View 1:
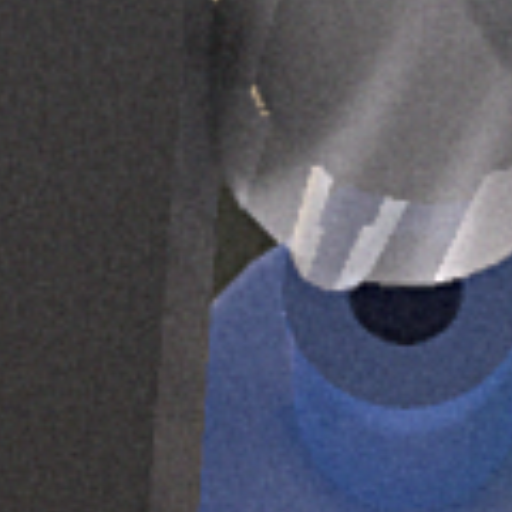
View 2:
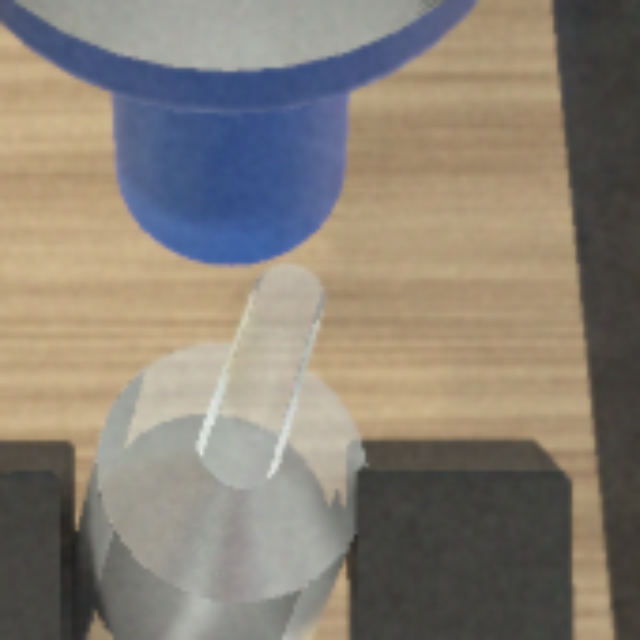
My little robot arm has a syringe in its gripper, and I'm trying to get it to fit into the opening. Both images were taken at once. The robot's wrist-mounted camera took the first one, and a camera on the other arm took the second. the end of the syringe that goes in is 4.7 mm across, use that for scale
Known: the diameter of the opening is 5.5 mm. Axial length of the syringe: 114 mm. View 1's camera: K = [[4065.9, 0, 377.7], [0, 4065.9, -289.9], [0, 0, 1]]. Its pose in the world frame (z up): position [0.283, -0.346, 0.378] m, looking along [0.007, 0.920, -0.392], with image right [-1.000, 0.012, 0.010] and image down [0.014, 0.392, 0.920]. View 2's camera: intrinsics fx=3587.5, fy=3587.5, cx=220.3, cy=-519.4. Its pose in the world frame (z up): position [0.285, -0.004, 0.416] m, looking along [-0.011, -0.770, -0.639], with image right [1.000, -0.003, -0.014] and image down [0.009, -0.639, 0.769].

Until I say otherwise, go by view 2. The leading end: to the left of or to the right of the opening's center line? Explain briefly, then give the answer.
Leading end at (289, 296), opening at (230, 159)
Gap along the axis ≈ 11.8 mm
Pushed straight in, it lands at (292, 190)
Its miss has a component of 62.0 px right
Scale that way ≈ 20.29 px/mm
Offset = 62.0 / 20.29 = 3.1 mm
Final answer: right
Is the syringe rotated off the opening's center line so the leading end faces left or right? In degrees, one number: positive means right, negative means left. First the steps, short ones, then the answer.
Leading end at (289, 296)
30 mm back along its center line: (213, 527)
If it were straight, that would be at (283, 523)
The difference has a component of 69.6 px left
At about 17.18 px/mm, that's 69.6 / 17.18 = 4.1 mm
Its rear end leans asin(4.1 / 30) = 8° that way, so its leading end points right
Final answer: 8
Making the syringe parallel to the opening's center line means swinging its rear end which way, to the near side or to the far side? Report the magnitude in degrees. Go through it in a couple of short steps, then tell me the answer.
Leading end at (289, 296)
30 mm back along its center line: (213, 527)
If it were straight, that would be at (283, 523)
The difference has a component of 7.2 px to the near side
At about 16.58 px/mm, that's 7.2 / 16.58 = 0.4 mm
Its rear end leans asin(0.4 / 30) = 1° that way, so its leading end points to the far side
Final answer: far side, 1°
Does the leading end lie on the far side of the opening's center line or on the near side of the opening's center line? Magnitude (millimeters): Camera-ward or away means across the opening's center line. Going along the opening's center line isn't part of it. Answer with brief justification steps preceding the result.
View 2: leading end at (289, 296), opening at (230, 159)
View 1: leading end at (334, 248), opening at (405, 288)
Let g be the gap along the axis, d the offset away from view 2's camera, and s the offset to the right in view 2
s ≈ 3.1 mm
In view 2 it looks 7.0 mm out along the axis: 0.46 g - 0.89 d + 0.02 s = 7.0
In view 1 it looks 1.8 mm out along the axis: 0.28 g + 0.96 d = 1.8
Solving: g = 12.0 mm, d = -1.6 mm
Final answer: near side, 1.6 mm
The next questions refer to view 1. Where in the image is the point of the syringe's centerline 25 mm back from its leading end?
(408, 64)
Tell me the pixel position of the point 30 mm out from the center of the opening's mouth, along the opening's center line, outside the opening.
(400, 72)
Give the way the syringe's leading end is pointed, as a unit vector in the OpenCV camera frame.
[-0.12, 0.40, 0.91]
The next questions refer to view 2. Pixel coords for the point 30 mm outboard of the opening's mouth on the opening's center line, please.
(231, 412)
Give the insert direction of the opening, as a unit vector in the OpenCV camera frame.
[0.00, -0.62, -0.79]
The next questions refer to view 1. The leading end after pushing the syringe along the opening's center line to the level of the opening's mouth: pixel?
(339, 323)
